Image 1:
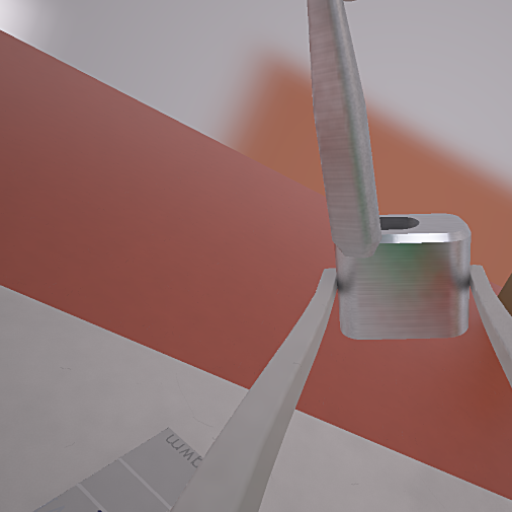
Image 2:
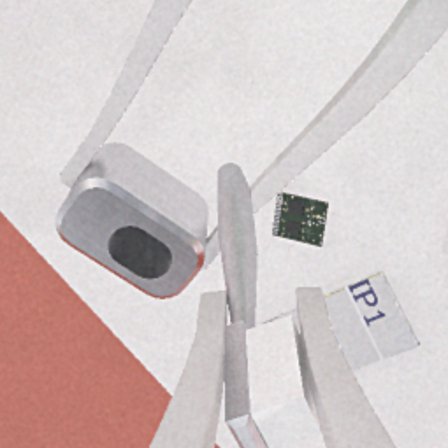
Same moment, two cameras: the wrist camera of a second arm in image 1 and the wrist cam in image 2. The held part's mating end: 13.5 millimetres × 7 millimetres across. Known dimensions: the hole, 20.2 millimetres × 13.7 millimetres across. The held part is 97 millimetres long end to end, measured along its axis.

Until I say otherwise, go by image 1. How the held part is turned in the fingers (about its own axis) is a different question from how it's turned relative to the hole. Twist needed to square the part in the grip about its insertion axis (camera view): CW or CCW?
CW
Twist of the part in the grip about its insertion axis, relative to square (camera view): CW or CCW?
CCW
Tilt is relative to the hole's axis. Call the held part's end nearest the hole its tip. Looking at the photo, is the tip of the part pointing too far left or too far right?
It's pointing too far right.
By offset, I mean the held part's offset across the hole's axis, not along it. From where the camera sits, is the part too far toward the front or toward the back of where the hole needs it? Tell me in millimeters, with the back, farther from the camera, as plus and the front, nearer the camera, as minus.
-36.8 mm
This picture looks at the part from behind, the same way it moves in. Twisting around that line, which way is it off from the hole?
Clockwise.
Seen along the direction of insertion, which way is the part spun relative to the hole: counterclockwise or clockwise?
It's spun clockwise.
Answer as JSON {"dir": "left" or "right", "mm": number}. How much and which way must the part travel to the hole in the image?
{"dir": "right", "mm": 9.2}
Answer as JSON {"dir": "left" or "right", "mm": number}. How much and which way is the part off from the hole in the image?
{"dir": "left", "mm": 9.2}
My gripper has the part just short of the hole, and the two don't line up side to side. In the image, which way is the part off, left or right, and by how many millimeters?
Left, 9.2 mm
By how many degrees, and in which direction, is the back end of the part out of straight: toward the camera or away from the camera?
4°, away from the camera
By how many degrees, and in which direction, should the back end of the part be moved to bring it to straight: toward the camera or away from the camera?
4°, toward the camera
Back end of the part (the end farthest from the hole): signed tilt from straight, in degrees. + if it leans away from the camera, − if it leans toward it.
4°
